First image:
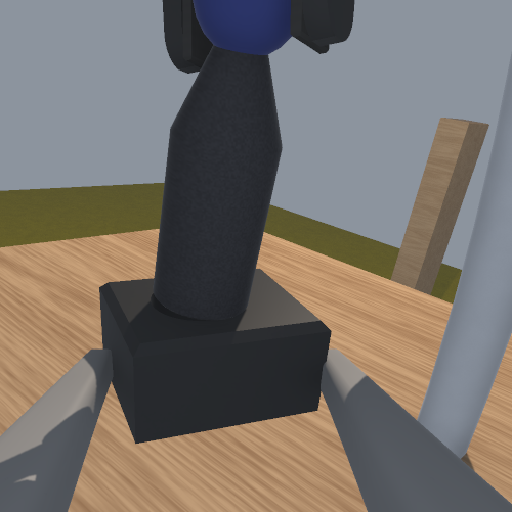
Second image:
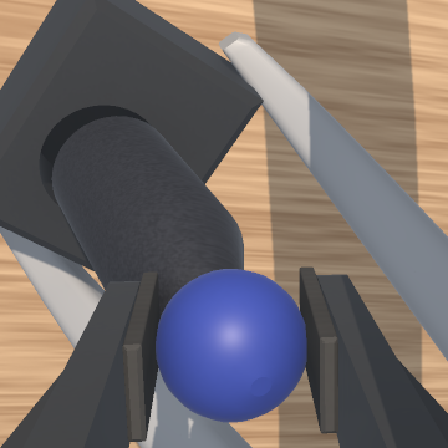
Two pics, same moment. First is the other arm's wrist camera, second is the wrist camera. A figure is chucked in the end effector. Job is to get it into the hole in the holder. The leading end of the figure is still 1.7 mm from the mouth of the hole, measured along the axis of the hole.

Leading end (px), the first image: (200, 296)
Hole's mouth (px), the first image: (197, 300)
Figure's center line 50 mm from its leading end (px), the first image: (242, 42)
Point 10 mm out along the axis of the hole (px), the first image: (199, 258)
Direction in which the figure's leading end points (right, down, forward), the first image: [-0.15, 0.81, 0.57]
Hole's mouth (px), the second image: (103, 164)
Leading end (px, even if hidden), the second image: (113, 173)
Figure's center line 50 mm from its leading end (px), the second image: (212, 316)
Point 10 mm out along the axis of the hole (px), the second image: (110, 187)
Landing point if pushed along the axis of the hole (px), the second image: (112, 169)
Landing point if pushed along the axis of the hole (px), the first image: (200, 303)
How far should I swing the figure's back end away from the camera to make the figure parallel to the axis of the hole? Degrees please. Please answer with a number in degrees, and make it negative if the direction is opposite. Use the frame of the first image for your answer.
5
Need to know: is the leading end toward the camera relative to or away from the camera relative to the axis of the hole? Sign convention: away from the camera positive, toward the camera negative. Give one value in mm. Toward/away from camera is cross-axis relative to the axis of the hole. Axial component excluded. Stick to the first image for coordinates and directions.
-1.8
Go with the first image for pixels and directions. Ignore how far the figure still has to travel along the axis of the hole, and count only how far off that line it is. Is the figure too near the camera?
Yes
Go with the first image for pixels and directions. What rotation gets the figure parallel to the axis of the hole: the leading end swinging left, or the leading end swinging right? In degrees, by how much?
Right, 6°
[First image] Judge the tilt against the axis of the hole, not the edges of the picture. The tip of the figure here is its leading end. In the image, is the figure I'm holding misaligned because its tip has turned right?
No
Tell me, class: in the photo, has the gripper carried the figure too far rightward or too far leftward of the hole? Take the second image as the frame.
It has carried it too far rightward.
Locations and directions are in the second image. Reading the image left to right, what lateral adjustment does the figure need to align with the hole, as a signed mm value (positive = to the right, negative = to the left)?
-1.2 mm
